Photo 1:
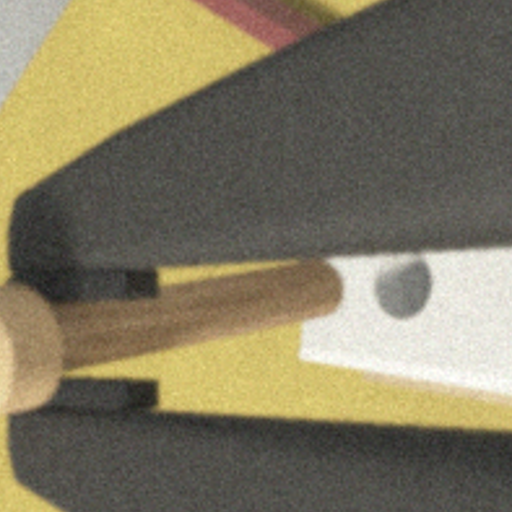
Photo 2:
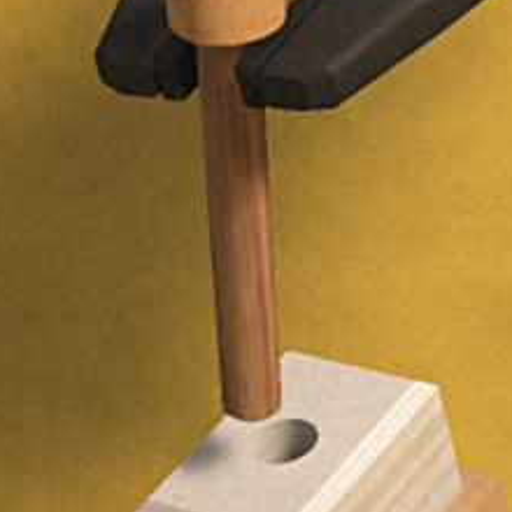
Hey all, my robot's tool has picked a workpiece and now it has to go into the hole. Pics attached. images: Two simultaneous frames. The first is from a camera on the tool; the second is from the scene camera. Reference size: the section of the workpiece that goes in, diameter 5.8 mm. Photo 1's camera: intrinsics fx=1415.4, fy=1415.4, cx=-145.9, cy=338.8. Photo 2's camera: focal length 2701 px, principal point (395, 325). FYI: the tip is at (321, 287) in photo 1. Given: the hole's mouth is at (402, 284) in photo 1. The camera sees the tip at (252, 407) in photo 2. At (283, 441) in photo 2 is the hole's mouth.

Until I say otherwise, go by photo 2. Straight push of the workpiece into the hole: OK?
Not yet. Tilt the workpiece's rear end 10° to the left, pivoting on its tip. Shift the workpiece 2.0 mm to the right and 3.1 mm further from the camera. Then push it straight in.

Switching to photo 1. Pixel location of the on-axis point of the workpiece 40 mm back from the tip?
(31, 343)

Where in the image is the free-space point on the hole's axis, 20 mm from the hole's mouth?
(256, 280)

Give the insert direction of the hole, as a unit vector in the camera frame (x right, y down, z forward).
[0.87, 0.00, 0.50]

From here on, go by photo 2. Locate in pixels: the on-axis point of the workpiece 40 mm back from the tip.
(228, 34)

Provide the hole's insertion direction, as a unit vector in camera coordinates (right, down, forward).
[0.20, 0.79, 0.58]

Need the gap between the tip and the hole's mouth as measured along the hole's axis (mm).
7.3 mm

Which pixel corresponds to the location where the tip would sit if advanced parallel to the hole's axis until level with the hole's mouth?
(269, 465)

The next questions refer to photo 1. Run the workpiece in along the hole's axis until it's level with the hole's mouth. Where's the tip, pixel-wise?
(372, 289)
